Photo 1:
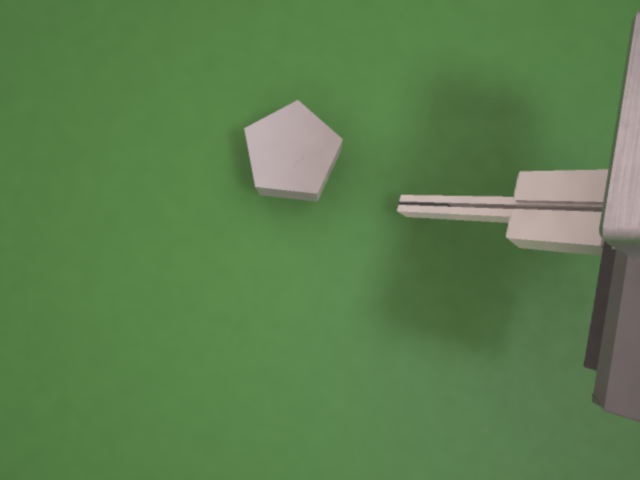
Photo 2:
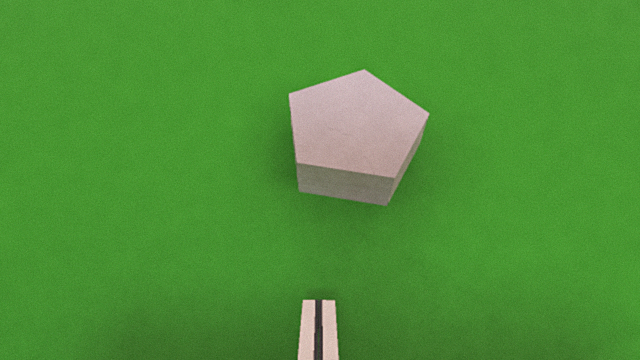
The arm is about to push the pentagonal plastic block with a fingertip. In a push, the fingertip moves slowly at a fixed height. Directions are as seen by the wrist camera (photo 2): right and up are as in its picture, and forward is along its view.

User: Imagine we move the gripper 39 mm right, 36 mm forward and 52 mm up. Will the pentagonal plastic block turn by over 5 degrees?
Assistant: Yes

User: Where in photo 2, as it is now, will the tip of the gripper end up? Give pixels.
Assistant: [419, 151]

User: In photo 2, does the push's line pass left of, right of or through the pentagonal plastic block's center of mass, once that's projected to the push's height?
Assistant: Right of it
